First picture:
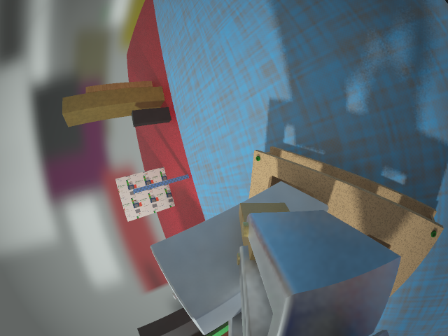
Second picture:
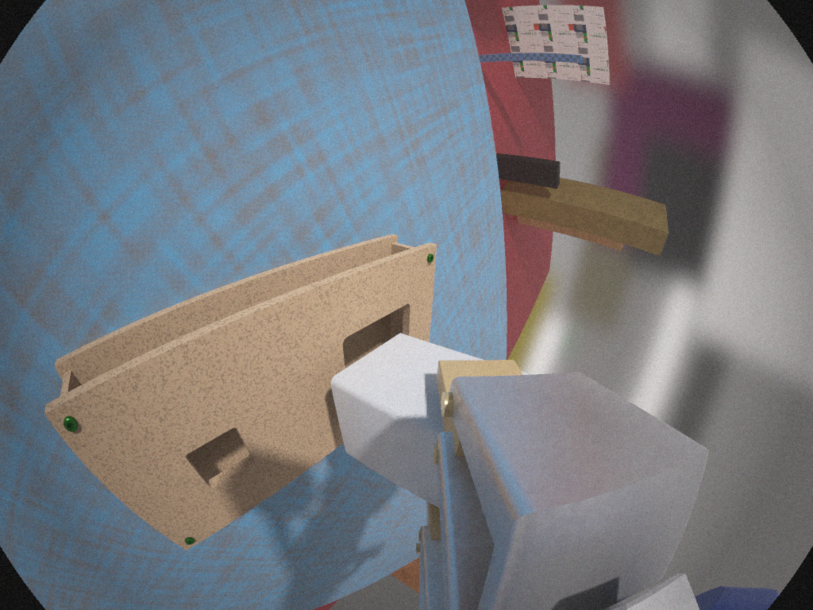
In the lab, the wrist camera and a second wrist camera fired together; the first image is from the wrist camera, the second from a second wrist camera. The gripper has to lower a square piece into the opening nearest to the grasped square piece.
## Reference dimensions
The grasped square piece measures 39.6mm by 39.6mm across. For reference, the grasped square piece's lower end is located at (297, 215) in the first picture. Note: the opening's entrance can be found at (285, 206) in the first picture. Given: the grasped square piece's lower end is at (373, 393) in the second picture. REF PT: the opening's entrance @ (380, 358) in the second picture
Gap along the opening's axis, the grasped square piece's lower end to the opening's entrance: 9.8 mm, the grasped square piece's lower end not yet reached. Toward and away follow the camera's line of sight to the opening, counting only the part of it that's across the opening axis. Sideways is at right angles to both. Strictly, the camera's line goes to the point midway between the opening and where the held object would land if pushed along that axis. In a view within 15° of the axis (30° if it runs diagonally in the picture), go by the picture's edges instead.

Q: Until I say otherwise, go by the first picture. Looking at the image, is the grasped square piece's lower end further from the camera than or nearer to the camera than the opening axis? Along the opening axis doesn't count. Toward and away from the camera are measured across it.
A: nearer

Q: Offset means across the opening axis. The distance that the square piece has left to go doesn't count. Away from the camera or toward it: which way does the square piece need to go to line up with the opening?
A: away

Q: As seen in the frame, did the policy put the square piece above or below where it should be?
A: Below

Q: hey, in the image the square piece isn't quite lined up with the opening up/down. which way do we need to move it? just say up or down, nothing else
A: up

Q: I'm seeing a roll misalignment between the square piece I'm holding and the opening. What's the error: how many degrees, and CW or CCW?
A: 2° CW

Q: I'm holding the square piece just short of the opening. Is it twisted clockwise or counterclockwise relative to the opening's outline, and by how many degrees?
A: Clockwise, 2 degrees.

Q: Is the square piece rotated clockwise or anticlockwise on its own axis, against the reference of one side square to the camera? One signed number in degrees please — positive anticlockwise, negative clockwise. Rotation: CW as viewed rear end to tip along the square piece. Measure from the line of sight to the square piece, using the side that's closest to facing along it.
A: +25

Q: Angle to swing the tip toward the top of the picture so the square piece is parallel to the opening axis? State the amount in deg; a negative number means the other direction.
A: 0

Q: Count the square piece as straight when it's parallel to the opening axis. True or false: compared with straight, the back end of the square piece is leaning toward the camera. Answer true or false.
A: false
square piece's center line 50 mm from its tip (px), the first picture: (245, 255)
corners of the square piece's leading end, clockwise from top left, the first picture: (280, 181), (328, 206), (310, 246), (272, 221)
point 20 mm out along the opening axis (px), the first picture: (271, 216)
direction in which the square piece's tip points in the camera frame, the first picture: [0.80, -0.29, 0.52]
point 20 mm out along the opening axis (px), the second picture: (417, 378)
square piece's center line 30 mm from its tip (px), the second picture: (438, 424)
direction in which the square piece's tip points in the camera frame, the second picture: [-0.81, -0.21, 0.54]
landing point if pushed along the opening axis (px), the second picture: (356, 382)
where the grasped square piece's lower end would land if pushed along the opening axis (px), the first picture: (303, 209)
